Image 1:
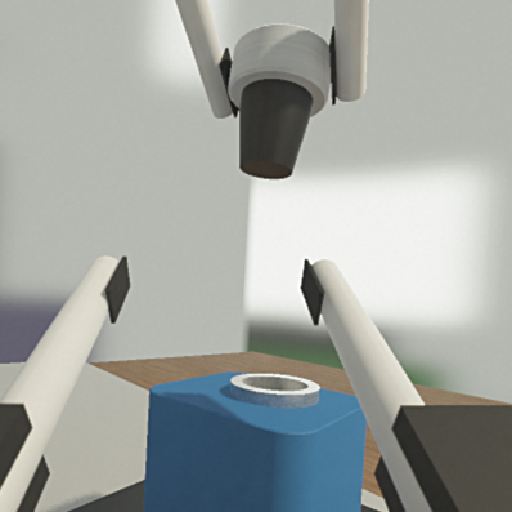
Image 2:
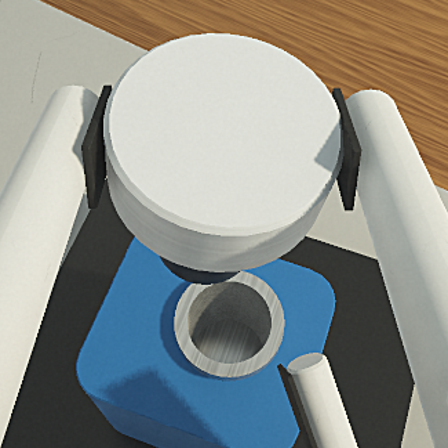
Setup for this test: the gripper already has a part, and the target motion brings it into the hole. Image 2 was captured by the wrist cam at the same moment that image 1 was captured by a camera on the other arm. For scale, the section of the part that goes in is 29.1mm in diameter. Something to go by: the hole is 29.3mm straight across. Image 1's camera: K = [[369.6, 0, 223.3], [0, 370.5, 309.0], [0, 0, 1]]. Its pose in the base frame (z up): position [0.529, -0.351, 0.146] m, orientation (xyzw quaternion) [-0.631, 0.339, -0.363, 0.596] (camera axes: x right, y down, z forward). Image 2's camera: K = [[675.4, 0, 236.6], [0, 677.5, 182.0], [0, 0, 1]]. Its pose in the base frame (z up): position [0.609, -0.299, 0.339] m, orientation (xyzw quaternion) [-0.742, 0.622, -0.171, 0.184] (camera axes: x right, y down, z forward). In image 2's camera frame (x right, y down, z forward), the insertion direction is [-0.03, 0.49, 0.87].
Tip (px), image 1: [265, 170]
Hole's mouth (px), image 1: [274, 382]
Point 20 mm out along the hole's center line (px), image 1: [277, 337]
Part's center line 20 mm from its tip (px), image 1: [273, 121]
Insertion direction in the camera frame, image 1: [-0.05, 1.00, 0.03]
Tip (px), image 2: [204, 238]
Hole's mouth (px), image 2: [229, 321]
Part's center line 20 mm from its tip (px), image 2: [213, 195]
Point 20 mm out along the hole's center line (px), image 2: [230, 301]
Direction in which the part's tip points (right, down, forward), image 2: [-0.12, 0.49, 0.86]
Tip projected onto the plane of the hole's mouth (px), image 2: [209, 347]
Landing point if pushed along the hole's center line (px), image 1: [253, 384]
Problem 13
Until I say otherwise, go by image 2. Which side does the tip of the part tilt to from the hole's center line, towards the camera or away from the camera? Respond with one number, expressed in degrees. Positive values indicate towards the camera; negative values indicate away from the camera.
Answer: 1
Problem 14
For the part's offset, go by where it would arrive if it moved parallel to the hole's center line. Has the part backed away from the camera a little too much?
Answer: No
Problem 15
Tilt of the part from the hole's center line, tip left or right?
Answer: Left
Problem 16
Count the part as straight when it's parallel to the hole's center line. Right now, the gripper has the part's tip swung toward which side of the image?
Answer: Left
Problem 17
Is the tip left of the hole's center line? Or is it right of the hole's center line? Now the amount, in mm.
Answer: 7 mm left
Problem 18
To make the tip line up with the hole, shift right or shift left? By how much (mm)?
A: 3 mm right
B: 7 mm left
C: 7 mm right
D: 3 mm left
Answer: C
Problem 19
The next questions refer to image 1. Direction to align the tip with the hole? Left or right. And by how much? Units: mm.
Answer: 9 mm right
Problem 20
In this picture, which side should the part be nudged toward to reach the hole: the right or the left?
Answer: It should be nudged toward the right.
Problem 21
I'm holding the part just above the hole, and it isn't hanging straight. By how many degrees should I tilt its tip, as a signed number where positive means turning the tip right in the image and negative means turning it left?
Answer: 6°
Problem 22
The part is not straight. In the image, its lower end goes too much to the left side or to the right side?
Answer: left
